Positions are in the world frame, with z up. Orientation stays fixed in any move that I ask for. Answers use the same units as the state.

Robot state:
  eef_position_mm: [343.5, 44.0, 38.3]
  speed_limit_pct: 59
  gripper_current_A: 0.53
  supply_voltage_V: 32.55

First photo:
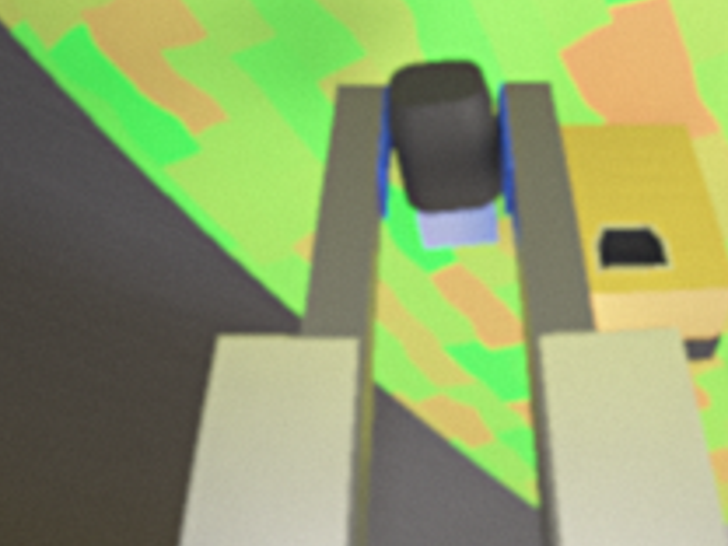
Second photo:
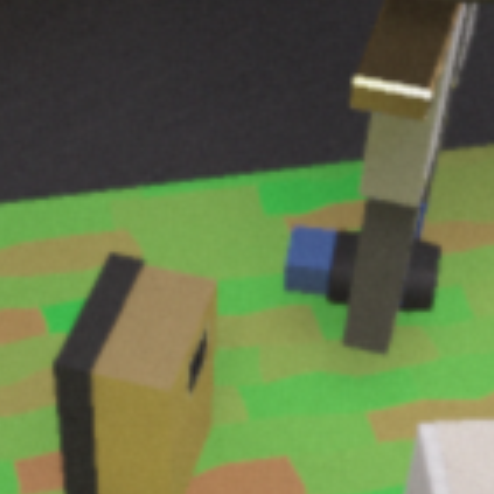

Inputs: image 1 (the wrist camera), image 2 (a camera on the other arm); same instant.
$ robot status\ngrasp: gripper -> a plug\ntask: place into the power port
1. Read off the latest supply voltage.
32.55 V
